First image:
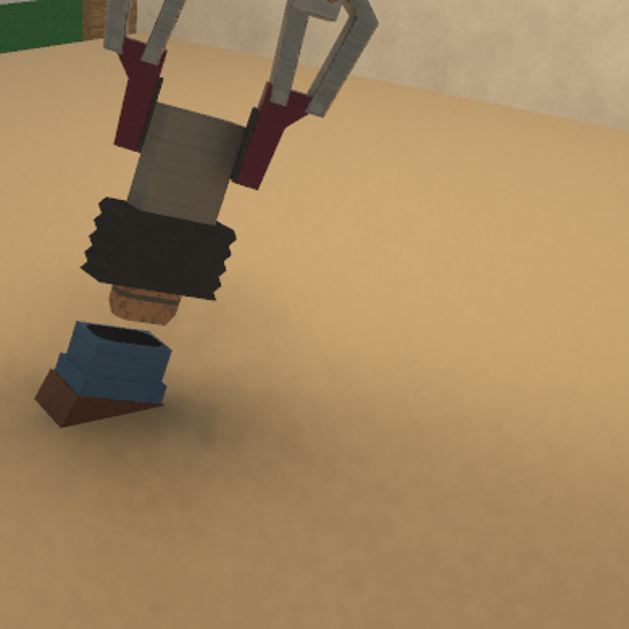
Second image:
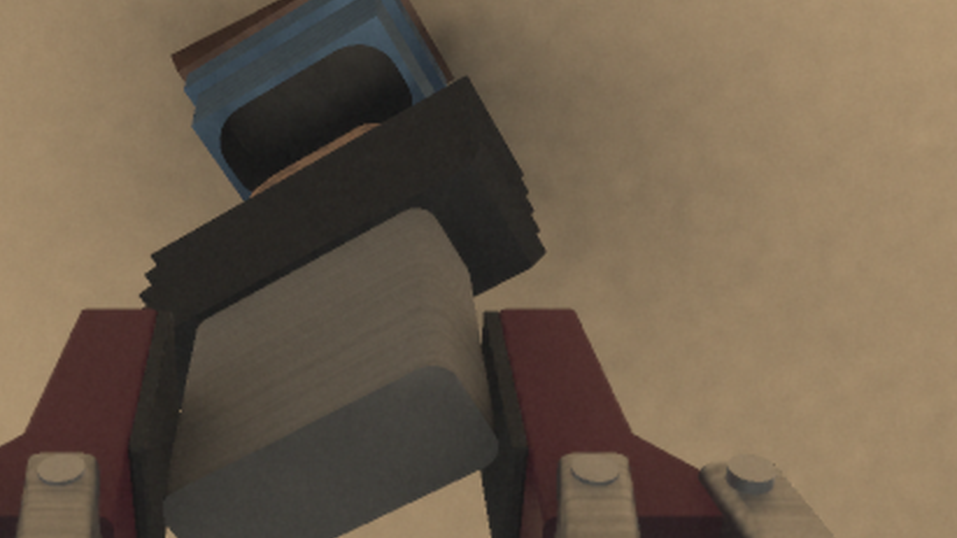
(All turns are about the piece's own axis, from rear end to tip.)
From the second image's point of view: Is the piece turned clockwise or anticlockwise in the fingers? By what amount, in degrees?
anticlockwise, 31°
